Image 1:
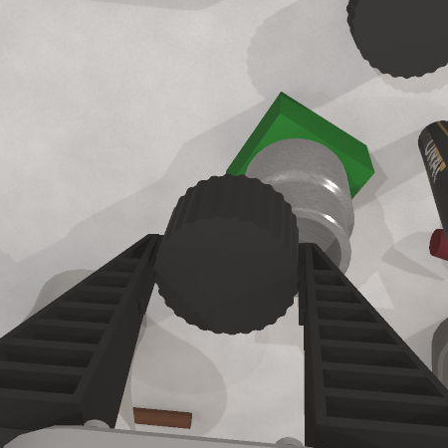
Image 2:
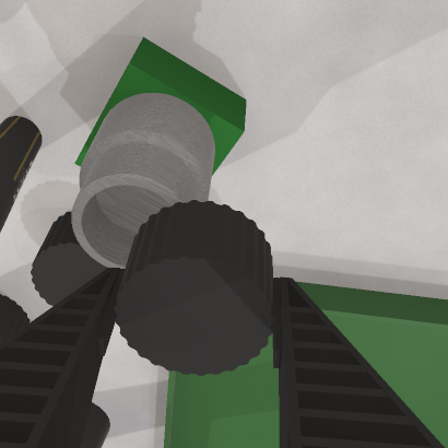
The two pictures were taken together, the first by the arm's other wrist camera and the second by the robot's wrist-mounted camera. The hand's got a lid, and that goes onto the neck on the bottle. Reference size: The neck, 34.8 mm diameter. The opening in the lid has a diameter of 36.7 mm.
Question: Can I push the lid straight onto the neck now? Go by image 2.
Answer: No. Move the lid 21.6 mm left and 4.3 mm to the near side. Then guide it straight on.
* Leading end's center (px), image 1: (233, 231)
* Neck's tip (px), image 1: (296, 255)
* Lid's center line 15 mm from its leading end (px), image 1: (229, 258)
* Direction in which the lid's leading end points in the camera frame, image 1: [0.12, -0.48, 0.87]
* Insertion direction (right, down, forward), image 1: [0.11, -0.48, 0.87]
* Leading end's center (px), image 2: (201, 259)
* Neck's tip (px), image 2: (131, 228)
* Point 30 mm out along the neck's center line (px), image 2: (108, 298)
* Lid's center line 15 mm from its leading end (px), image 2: (196, 294)
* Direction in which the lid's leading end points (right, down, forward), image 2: [0.10, -0.57, 0.82]
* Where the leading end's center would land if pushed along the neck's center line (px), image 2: (201, 256)
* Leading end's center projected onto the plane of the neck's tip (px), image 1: (234, 228)
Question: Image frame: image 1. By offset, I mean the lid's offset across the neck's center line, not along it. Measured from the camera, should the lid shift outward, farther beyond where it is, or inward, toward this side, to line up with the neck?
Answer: Outward
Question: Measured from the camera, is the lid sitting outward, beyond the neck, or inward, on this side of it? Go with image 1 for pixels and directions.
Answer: Inward
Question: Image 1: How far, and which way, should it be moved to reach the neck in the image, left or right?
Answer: 20.4 mm right
